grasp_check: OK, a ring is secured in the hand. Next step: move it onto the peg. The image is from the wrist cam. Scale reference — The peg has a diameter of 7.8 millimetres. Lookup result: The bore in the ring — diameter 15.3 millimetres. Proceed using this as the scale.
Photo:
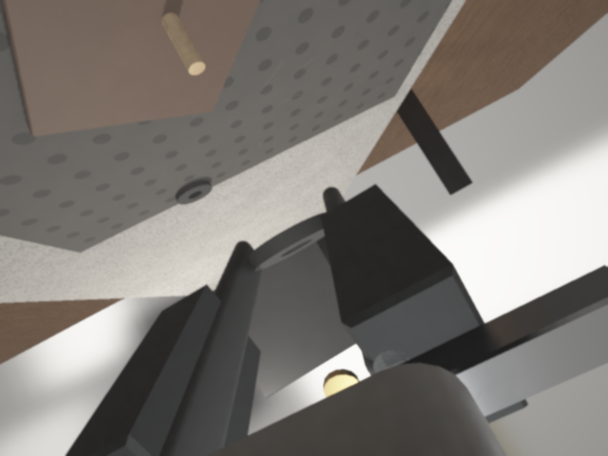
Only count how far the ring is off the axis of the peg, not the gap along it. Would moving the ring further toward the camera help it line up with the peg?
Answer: Yes
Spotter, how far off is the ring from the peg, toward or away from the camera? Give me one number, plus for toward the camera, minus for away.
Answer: -2.4 mm
